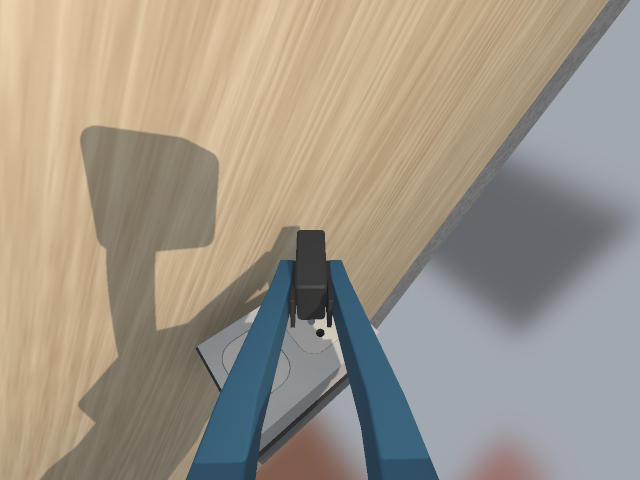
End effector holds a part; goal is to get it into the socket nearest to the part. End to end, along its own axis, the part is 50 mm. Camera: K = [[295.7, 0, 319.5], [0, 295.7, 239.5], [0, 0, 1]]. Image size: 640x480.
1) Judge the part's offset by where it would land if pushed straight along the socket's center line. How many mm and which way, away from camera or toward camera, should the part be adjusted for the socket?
3.2 mm toward the camera.

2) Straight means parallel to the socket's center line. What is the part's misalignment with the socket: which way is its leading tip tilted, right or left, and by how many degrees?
Right, 1.9 degrees

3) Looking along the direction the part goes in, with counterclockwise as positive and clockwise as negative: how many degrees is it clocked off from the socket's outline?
-38.4°

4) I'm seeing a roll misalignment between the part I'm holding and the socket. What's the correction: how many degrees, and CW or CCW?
38.4° CCW
